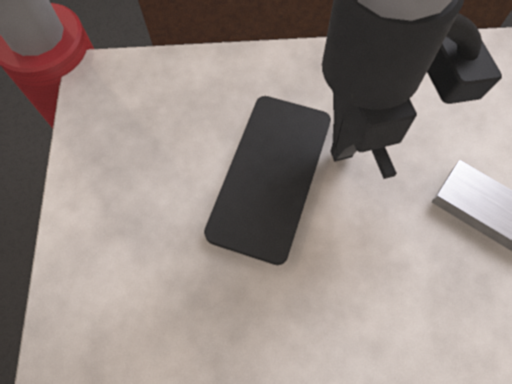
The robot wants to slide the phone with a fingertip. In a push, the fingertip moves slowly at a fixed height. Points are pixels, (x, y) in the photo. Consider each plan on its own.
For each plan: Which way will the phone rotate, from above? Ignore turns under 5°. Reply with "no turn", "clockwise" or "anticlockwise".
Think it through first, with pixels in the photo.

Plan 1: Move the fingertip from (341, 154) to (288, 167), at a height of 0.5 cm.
Center of mass: (270, 174)
Looking along the push, its line passes 0.3 cm right of the center of mass.
The fingertip meets that side 34° from head-on, so it slides along it, and the force ends up right of the center of mass.
That turns it counterclockwise.
Answer: anticlockwise

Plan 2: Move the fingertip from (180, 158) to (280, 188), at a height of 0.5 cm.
Center of mass: (270, 174)
Looking along the push, its line passes 1.1 cm right of the center of mass.
Pushing on the right turns it counterclockwise.
Answer: anticlockwise

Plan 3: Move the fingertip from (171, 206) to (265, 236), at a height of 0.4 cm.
Center of mass: (270, 174)
Looking along the push, its line passes 5.6 cm right of the center of mass.
Pushing on the right turns it counterclockwise.
Answer: anticlockwise

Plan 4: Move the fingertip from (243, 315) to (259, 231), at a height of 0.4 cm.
Center of mass: (270, 174)
Looking along the push, its line passes 0.1 cm left of the center of mass.
That leaves almost no lever to turn it.
Answer: no turn

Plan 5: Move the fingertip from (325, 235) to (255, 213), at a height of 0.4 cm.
Center of mass: (270, 174)
Looking along the push, its line passes 3.9 cm left of the center of mass.
Pushing on the left turns it clockwise.
Answer: clockwise

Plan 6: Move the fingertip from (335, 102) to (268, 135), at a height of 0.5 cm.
Center of mass: (270, 174)
Looking along the push, its line passes 3.5 cm right of the center of mass.
Pushing on the right turns it counterclockwise.
Answer: anticlockwise

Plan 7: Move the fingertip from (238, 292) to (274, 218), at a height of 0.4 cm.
Center of mass: (270, 174)
Looking along the push, its line passes 2.0 cm right of the center of mass.
Pushing on the right turns it counterclockwise.
Answer: anticlockwise

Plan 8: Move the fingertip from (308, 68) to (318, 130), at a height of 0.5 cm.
Center of mass: (270, 174)
Looking along the push, its line passes 4.8 cm left of the center of mass.
Pushing on the left turns it clockwise.
Answer: clockwise
